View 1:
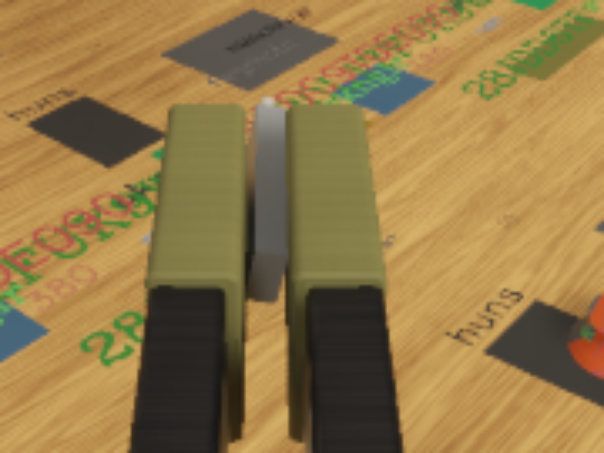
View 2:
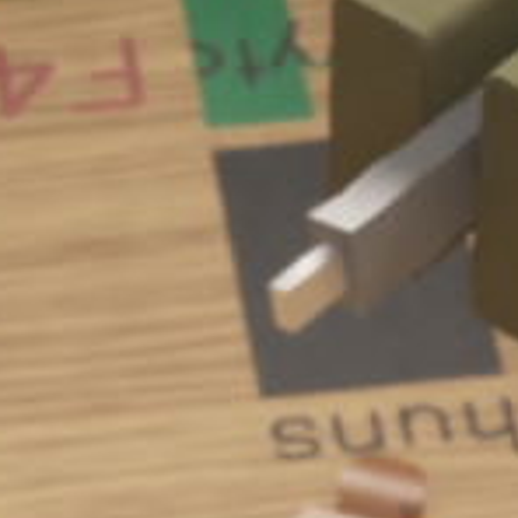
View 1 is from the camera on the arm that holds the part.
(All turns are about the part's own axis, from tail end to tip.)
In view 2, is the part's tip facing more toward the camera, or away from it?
Toward
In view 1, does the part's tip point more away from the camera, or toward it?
Away
